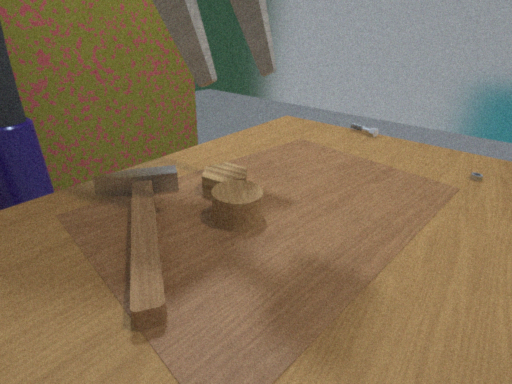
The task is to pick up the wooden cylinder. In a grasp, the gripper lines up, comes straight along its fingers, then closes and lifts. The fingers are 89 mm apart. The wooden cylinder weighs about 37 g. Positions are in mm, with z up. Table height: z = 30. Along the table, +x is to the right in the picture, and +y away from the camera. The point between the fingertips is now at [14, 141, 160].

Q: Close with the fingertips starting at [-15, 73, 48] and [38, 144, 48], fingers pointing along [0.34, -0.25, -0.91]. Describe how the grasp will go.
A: It's held firmly, and lifts cleanly.
